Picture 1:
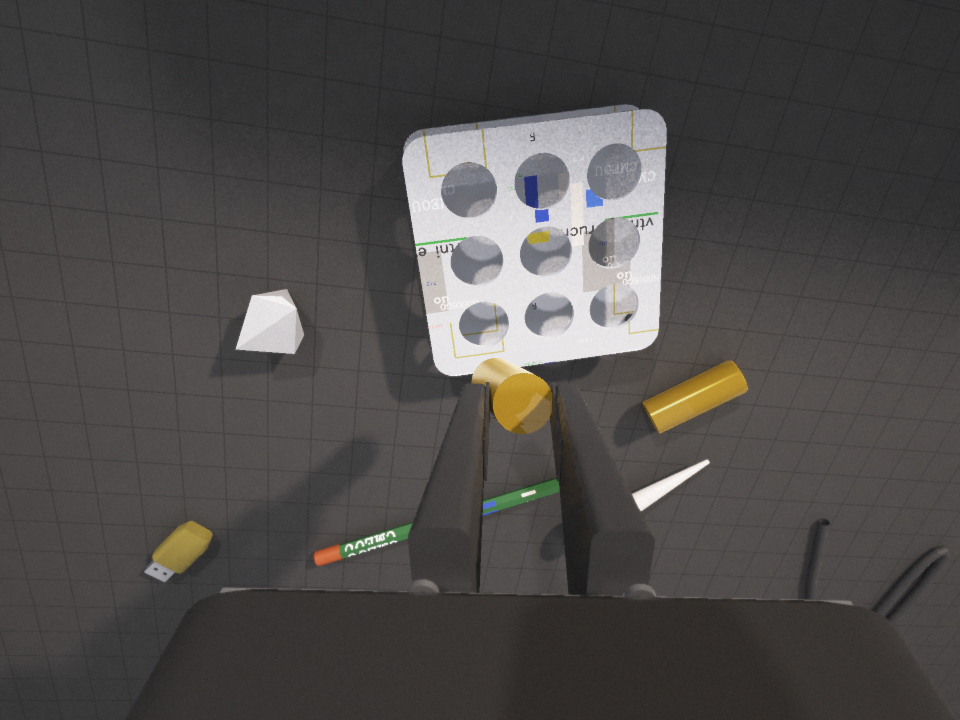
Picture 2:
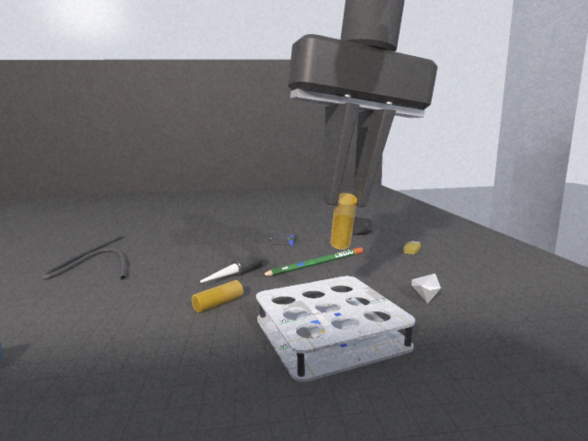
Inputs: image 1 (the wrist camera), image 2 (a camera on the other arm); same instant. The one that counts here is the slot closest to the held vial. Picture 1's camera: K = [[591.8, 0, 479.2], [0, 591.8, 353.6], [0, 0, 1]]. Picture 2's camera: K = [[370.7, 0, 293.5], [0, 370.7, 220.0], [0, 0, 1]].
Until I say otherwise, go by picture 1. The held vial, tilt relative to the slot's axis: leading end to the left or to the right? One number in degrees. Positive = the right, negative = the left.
-8
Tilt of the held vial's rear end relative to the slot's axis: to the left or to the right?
Right
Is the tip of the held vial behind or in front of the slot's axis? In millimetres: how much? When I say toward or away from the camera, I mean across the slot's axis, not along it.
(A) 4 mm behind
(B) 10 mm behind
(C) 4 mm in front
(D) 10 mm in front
A
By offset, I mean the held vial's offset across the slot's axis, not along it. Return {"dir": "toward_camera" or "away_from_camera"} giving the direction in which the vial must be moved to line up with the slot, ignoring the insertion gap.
{"dir": "toward_camera"}
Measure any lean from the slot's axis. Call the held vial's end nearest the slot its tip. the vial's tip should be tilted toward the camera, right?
yes
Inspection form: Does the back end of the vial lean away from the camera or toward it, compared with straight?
The back end leans 21° toward the camera.
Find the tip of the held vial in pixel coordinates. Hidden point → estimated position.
(495, 381)
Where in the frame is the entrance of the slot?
(484, 325)
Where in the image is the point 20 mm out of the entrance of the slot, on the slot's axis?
(489, 346)
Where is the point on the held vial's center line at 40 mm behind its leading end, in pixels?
(518, 399)
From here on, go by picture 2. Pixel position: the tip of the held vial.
(340, 243)
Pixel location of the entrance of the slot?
(341, 287)
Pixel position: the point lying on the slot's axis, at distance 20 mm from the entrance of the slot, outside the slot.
(341, 266)
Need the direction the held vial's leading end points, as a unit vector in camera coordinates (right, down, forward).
[-0.03, 0.81, 0.58]
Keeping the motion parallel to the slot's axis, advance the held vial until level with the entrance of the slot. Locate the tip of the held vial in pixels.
(340, 285)
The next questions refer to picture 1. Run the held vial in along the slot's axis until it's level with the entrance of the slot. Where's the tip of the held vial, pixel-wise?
(483, 334)
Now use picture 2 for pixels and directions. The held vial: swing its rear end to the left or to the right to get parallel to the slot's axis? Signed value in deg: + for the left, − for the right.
+6
